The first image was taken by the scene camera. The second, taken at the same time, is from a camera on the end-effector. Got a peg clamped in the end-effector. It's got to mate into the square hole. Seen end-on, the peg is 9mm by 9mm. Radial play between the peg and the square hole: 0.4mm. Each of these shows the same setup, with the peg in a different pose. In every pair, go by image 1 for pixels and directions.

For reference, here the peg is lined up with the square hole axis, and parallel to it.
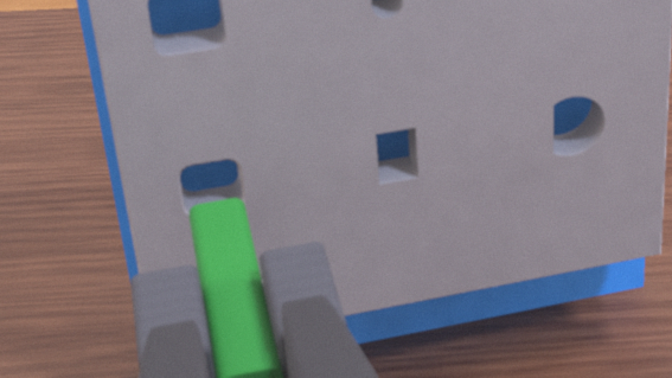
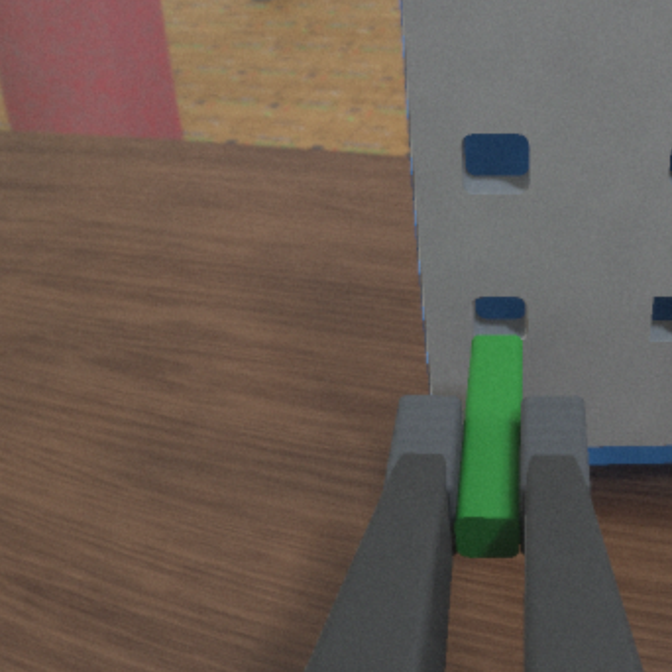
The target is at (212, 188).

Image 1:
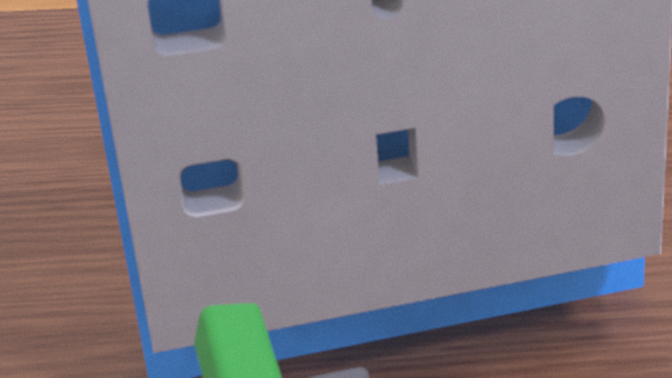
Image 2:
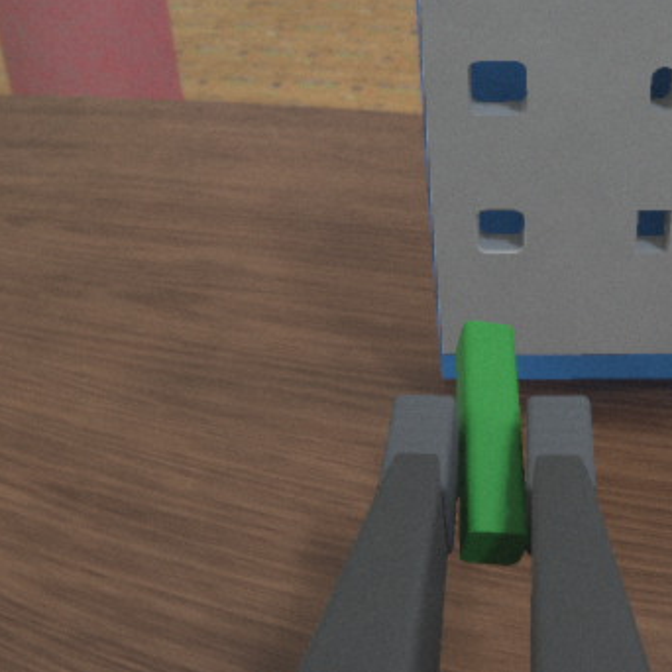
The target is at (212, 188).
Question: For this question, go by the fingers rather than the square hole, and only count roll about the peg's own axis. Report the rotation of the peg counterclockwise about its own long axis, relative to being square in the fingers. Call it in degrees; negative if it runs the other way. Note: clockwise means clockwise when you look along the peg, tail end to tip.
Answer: -15
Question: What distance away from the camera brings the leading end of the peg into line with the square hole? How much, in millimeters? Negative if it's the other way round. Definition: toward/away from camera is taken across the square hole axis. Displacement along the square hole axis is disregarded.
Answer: -0.2
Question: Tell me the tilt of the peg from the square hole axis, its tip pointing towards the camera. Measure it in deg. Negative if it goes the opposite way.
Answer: 7
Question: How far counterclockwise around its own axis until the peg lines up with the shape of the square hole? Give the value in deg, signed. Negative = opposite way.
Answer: 14
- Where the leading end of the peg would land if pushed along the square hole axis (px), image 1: (202, 191)

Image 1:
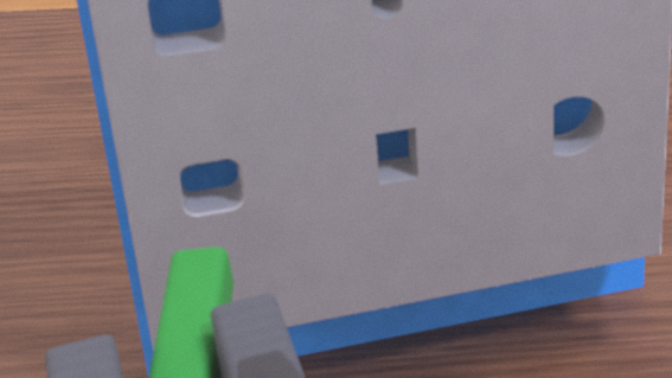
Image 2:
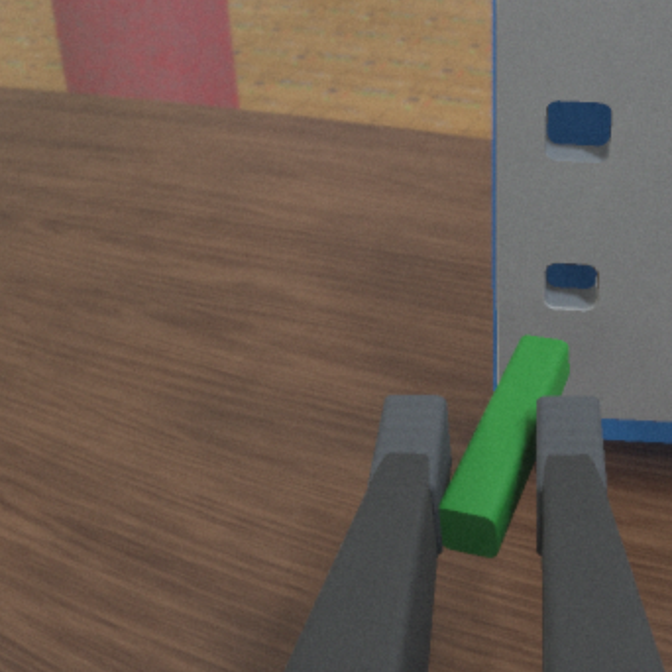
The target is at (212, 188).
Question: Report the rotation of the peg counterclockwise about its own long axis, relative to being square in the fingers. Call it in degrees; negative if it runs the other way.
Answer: 2
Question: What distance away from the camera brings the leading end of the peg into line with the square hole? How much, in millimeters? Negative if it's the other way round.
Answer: -3.5
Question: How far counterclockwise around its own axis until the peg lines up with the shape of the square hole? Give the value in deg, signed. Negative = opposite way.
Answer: -3
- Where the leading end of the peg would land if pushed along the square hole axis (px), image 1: (192, 209)

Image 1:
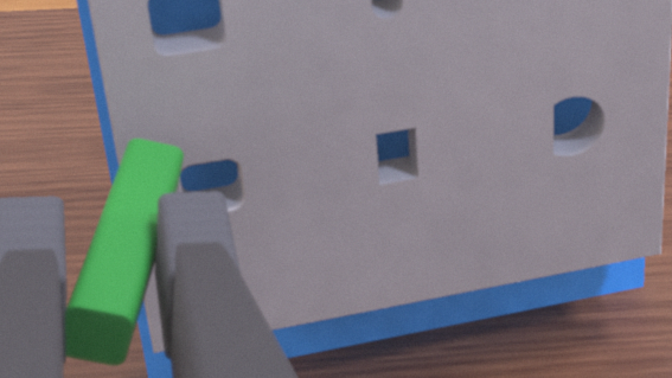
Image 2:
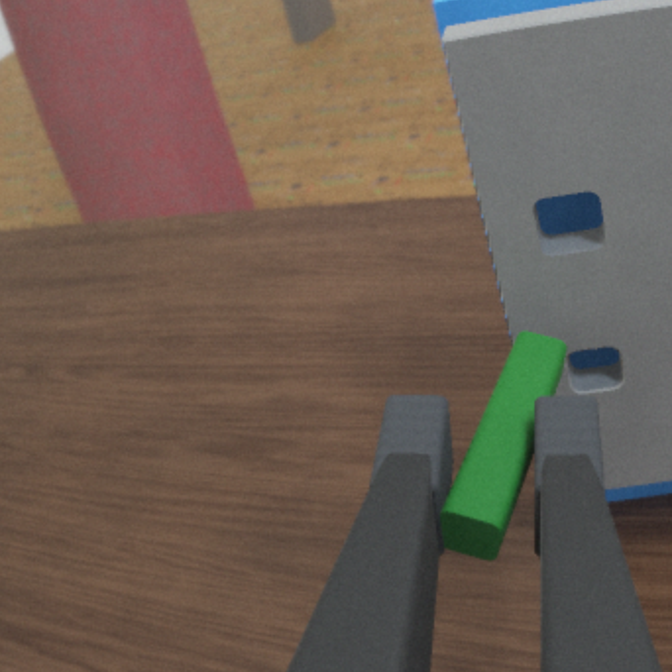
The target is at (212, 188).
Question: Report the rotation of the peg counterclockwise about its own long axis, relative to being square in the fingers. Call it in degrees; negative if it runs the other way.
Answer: -7
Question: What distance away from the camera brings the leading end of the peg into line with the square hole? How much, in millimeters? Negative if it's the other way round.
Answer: 10.6
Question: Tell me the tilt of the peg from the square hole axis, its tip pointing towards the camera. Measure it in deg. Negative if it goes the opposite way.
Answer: -1
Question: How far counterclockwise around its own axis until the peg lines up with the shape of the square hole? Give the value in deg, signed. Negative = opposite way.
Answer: 17
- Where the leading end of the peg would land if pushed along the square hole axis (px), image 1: (150, 144)

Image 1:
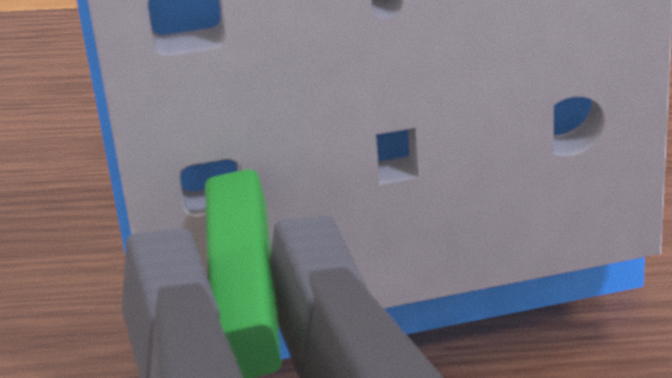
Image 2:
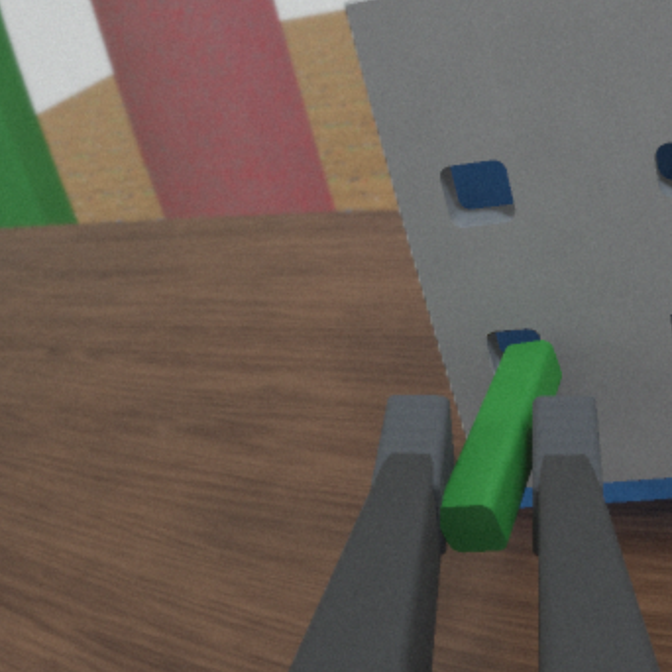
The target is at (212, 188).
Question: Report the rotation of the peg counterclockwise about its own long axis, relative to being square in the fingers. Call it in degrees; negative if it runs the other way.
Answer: 17
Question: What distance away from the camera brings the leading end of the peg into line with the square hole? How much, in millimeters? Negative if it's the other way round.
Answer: -0.3
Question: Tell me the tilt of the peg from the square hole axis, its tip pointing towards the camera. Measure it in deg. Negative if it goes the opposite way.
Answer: -2
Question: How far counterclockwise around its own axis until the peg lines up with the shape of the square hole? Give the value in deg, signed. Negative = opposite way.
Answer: -7
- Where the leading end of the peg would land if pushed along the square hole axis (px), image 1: (233, 184)
